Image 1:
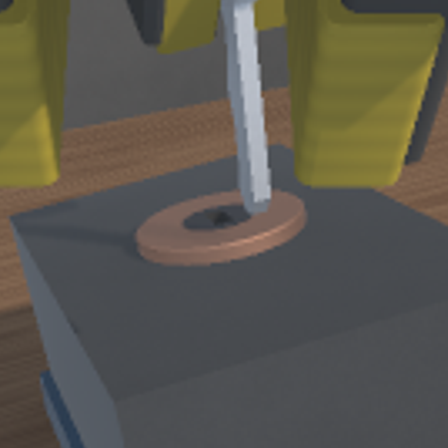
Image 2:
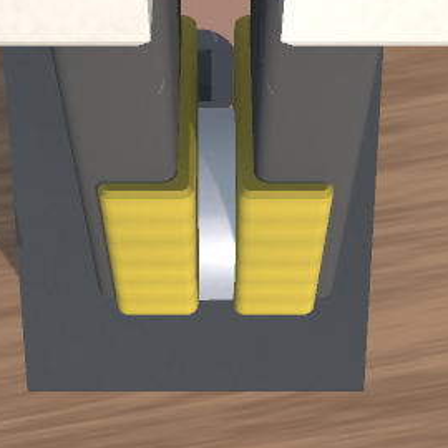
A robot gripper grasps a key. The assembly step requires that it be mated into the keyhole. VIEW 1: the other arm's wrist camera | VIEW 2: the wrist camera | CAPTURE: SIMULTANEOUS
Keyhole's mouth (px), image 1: (218, 217)
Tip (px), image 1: (256, 210)
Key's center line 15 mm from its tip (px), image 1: (246, 116)
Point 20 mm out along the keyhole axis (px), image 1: (198, 100)
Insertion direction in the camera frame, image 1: [0.19, 0.87, 0.45]
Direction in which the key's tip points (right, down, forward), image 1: [0.14, 0.83, 0.54]
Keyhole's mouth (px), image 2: (201, 75)
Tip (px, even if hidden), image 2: (211, 186)
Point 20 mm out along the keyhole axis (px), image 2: (198, 47)
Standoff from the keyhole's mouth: 4.8 mm
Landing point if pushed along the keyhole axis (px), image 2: (211, 188)
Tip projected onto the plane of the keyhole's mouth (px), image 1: (261, 240)

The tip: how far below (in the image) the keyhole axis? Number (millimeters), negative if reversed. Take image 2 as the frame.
16.7

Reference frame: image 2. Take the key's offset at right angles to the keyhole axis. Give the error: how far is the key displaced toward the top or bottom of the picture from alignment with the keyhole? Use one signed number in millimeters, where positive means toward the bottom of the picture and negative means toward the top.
+16.7 mm

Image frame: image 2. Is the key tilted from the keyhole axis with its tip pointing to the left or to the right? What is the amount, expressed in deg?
1° left

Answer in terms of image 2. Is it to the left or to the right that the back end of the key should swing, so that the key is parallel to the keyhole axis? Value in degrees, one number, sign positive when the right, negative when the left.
-1

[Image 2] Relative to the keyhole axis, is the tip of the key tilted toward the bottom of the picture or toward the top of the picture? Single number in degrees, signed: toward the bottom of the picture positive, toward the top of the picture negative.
-6

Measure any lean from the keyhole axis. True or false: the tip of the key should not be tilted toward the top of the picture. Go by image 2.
True

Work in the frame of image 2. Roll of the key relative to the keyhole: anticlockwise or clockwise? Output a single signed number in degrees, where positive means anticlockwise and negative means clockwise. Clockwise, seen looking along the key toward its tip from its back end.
0
